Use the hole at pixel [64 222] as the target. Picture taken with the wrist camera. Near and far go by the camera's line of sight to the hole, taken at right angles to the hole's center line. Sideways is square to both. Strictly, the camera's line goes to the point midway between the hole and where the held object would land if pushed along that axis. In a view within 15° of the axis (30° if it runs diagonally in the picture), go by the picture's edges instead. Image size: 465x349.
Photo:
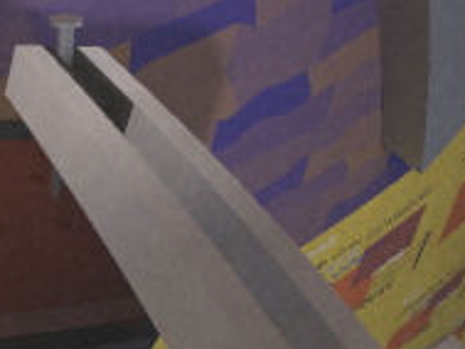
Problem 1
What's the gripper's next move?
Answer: Swing the held pin's tail end 12 degrees right, pivoting on its tip. Shift the held pin 3.6 mm right and 4.9 mm to the near side. Then slide it straight in.

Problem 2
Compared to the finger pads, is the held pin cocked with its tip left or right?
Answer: right
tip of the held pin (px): (54, 200)
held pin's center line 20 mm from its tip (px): (62, 115)
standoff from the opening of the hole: 1.2 mm
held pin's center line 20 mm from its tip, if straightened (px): (80, 120)
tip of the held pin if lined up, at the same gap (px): (65, 218)
